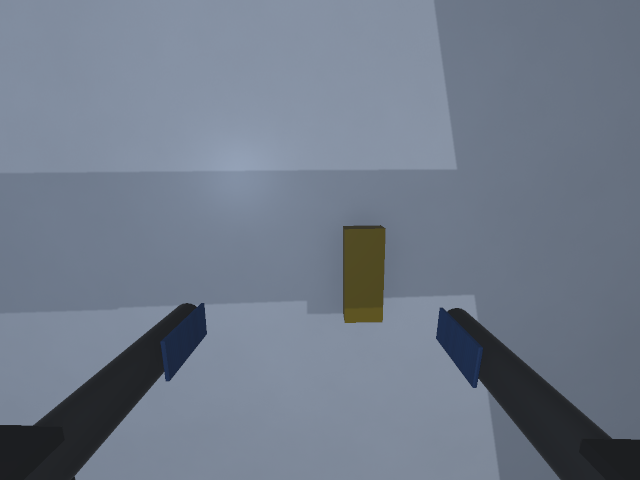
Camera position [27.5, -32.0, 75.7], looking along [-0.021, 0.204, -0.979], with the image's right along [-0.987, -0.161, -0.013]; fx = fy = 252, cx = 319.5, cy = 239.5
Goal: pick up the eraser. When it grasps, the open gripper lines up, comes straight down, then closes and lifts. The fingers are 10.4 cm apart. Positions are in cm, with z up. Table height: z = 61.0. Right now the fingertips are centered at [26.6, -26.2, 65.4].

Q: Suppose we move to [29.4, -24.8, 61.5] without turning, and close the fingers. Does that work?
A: No.

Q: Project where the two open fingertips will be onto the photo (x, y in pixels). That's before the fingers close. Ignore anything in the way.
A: [187, 298] and [358, 301]

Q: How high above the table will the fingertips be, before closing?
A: 0.5 cm

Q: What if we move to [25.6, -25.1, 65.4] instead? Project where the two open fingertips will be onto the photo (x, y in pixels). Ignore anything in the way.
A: [225, 342] and [452, 346]
